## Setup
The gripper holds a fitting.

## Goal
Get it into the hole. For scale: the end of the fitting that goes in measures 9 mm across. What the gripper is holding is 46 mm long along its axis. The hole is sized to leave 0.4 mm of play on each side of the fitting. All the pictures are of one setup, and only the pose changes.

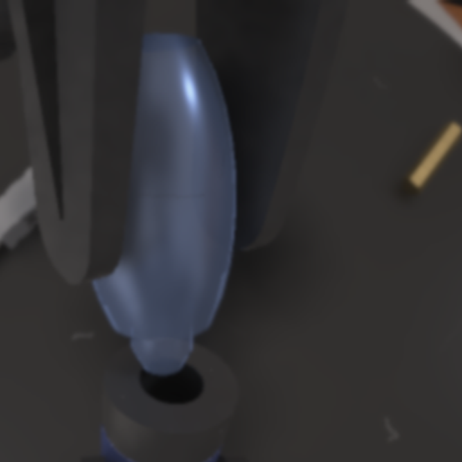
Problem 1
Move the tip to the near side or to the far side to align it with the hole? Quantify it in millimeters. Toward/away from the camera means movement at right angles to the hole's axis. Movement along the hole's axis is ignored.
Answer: near side, 2.3 mm

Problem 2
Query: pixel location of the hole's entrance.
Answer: (171, 380)

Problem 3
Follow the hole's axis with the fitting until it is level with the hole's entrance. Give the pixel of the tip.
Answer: (162, 368)

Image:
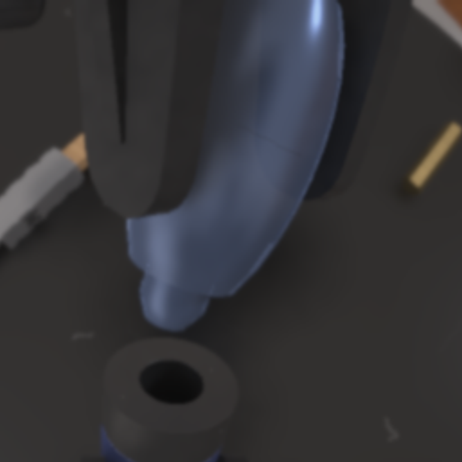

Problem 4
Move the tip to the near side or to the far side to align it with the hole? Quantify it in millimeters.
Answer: near side, 0.9 mm

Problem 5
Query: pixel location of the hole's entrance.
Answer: (171, 380)

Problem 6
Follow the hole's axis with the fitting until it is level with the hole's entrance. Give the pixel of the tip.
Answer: (157, 373)

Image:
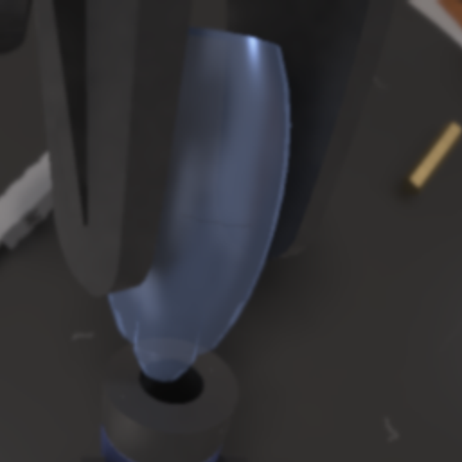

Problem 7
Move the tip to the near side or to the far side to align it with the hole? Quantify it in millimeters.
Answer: near side, 0.5 mm

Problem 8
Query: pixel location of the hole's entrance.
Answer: (171, 380)

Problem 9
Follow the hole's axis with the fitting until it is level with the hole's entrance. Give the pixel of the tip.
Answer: (160, 376)

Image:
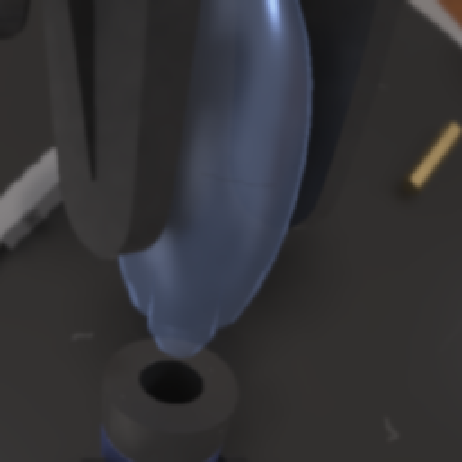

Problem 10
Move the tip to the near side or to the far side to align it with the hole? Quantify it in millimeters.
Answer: 0.0 mm

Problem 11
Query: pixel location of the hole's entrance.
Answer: (171, 380)

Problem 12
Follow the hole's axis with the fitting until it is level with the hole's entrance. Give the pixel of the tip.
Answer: (171, 380)

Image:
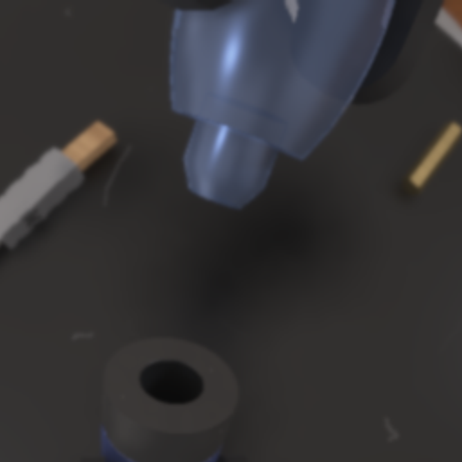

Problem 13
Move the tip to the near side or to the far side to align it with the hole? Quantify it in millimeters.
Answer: far side, 1.6 mm

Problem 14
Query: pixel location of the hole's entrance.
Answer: (171, 380)

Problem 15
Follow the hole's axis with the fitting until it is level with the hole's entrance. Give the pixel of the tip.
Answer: (180, 389)

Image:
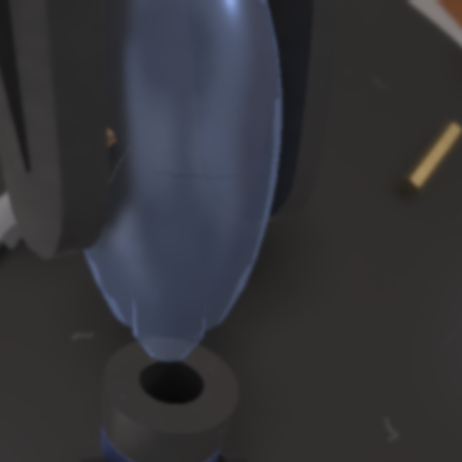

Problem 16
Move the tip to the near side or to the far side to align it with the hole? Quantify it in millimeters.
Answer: far side, 3.3 mm

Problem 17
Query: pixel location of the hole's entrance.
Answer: (171, 380)

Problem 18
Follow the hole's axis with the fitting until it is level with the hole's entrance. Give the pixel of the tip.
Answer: (160, 393)

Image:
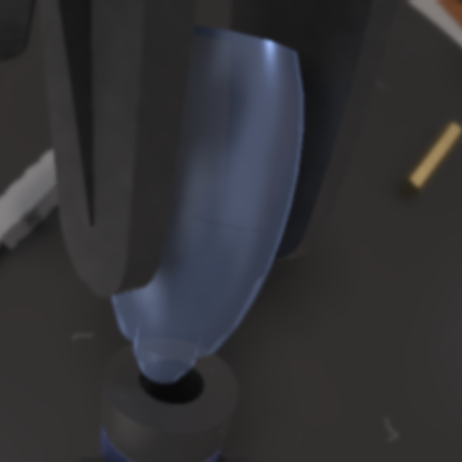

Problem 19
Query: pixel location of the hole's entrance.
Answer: (171, 380)

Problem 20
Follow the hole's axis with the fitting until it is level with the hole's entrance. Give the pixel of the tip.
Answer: (159, 378)

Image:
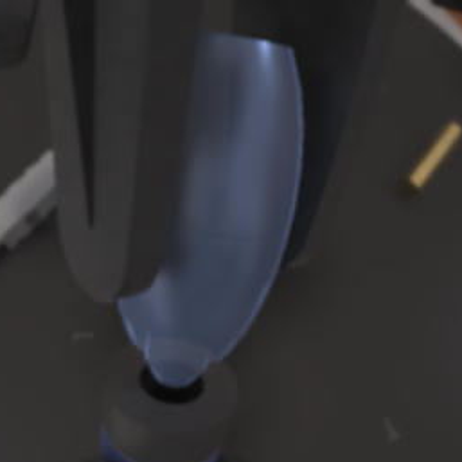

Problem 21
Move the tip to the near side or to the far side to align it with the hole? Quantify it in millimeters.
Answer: far side, 0.1 mm

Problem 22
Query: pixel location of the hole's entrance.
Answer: (171, 380)

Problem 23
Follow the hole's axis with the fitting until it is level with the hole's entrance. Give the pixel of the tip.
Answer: (172, 381)
